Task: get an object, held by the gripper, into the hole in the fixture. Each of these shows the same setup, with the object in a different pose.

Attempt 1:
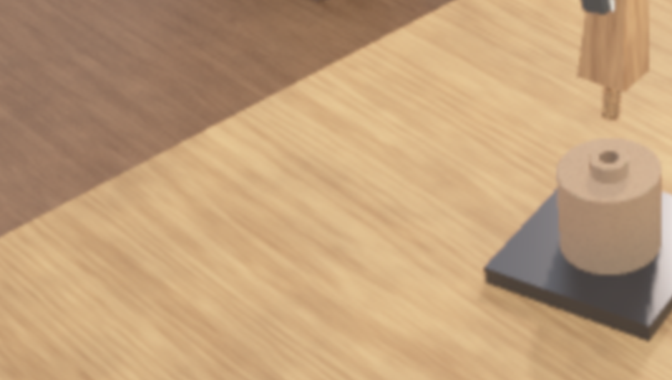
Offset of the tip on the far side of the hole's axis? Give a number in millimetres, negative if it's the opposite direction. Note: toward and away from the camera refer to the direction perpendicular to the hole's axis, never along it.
5.2
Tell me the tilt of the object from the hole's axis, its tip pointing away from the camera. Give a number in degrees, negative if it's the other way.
-4
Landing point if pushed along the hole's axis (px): [611, 149]
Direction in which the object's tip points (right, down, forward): [-0.08, 0.88, 0.47]

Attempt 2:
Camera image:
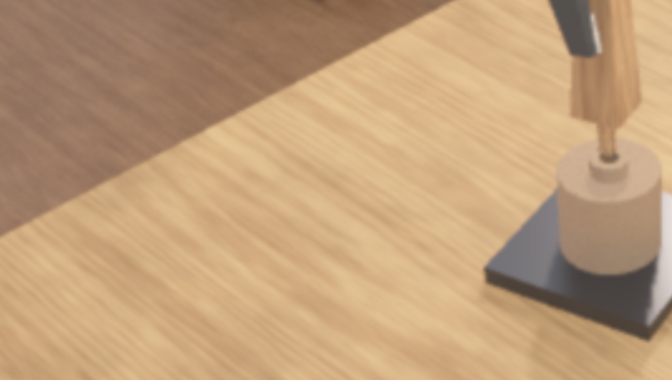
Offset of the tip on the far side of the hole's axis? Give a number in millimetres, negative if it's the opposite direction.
-5.1
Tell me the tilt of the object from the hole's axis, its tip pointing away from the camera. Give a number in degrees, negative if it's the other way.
0
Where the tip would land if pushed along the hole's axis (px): [607, 164]
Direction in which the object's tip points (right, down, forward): [0.00, 0.85, 0.53]

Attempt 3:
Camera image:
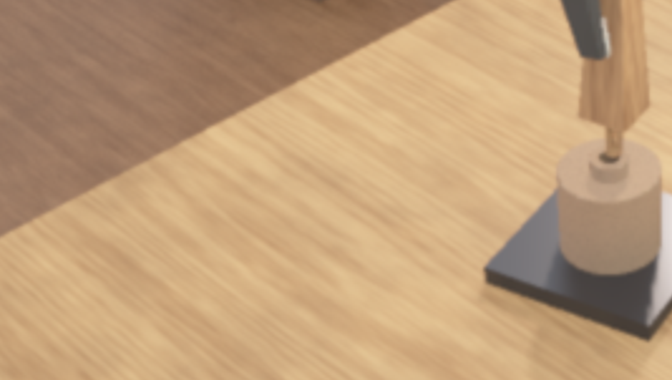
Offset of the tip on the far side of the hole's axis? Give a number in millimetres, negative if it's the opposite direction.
3.1
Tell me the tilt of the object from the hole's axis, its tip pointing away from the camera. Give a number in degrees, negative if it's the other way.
0
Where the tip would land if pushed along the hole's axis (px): [614, 152]
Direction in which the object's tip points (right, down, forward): [-0.03, 0.85, 0.53]

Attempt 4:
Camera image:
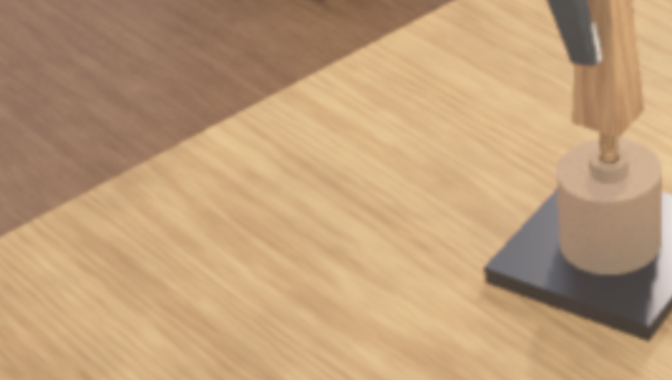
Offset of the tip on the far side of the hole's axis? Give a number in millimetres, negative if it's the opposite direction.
0.0
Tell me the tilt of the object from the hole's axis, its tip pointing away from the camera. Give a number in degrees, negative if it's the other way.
0
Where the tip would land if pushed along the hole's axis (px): [609, 157]
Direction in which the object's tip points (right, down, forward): [0.00, 0.85, 0.53]
